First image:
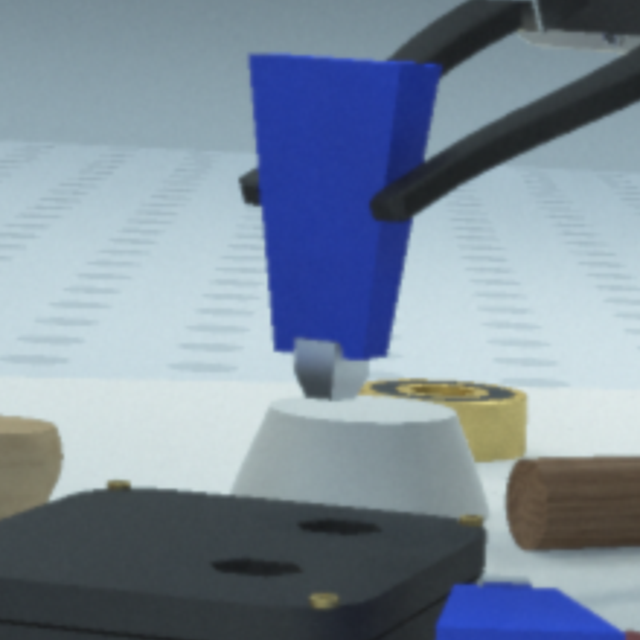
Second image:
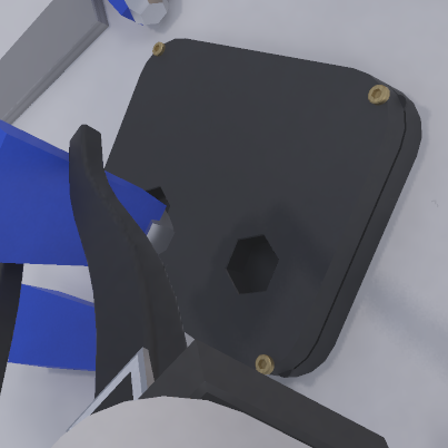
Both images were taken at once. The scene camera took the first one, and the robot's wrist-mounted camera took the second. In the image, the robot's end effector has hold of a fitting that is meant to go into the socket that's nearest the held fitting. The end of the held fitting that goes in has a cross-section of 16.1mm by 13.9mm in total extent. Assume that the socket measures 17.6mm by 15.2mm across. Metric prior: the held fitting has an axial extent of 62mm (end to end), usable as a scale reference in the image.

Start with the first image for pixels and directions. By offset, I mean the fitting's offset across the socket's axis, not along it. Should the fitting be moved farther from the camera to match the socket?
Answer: Yes
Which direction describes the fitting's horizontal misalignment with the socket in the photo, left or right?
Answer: Left
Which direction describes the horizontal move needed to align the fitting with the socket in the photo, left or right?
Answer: Right
